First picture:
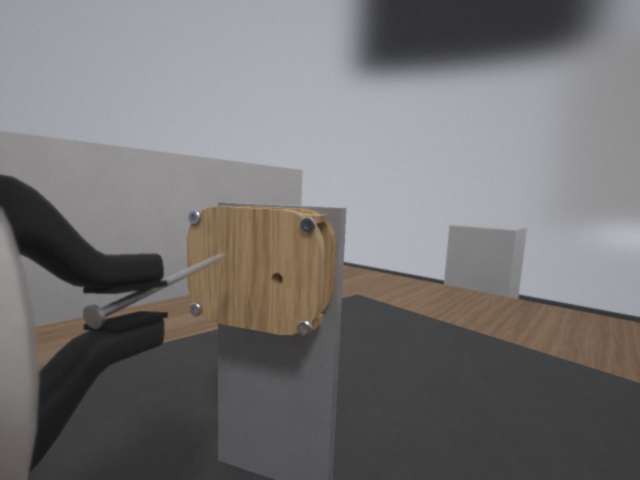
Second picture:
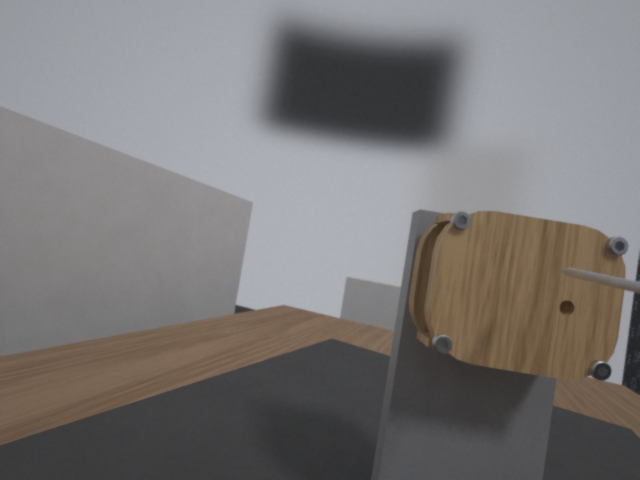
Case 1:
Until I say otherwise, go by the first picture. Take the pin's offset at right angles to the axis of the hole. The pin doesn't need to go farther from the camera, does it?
No, it doesn't.
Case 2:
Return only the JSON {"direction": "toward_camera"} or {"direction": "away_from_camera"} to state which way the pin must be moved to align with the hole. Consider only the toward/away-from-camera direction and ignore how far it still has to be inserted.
{"direction": "toward_camera"}
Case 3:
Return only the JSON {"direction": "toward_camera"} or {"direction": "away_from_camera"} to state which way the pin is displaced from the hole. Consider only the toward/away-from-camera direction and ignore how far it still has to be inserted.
{"direction": "away_from_camera"}
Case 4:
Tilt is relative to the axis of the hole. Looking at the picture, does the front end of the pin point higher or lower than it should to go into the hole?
higher
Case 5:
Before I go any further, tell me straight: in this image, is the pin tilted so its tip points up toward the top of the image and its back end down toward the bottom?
Yes
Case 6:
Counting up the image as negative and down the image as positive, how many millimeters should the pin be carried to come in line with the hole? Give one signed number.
+16.9 mm
